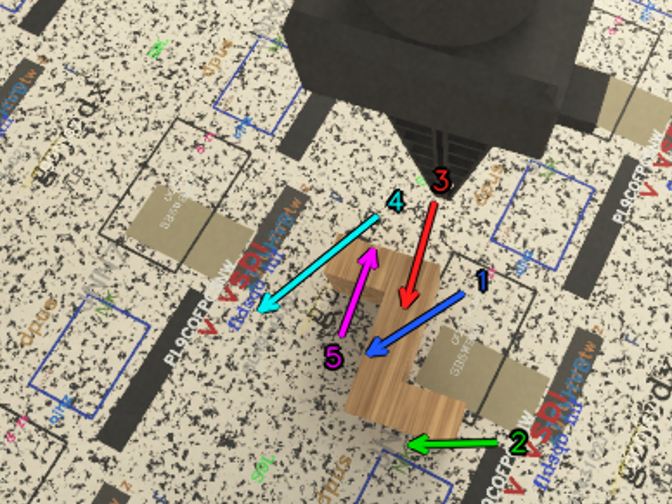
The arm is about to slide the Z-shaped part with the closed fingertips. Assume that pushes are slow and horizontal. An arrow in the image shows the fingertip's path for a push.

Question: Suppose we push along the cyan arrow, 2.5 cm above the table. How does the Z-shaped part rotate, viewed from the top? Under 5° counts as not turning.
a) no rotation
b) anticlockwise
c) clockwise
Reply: b

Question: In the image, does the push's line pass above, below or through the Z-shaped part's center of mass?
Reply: Above it

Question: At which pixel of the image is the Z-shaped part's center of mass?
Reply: (395, 342)

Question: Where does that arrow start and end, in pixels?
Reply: From (376, 216) to (261, 309)
